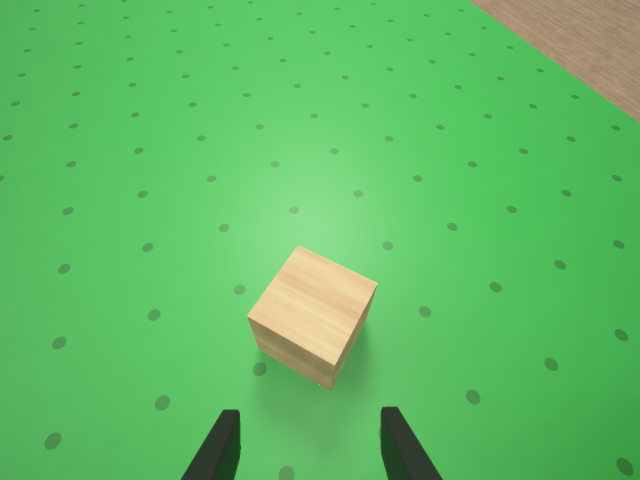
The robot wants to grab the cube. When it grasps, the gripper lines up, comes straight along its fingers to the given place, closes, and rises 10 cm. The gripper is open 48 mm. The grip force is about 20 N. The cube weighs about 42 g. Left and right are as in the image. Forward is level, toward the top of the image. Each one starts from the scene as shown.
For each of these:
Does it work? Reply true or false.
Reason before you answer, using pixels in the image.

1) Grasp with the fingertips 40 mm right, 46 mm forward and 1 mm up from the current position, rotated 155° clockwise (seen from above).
Open fingertips: [358, 329] and [454, 283]
Their height above the table: 45 mm
Way in: a finger hits the cube at [346, 317].
Answer: false

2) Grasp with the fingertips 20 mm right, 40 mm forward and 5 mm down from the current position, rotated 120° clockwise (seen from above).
Open fingertips: [333, 376] and [381, 280]
Their height above the table: 39 mm
Way in: clear.
The fingers overlap it by 11 mm from their tips.
Width at the pads: 41 mm
Once gripped, the pads press on it head-on.
Weight: about 42 g
Center of mass: [314, 318]
The pads can hold that.
Answer: true
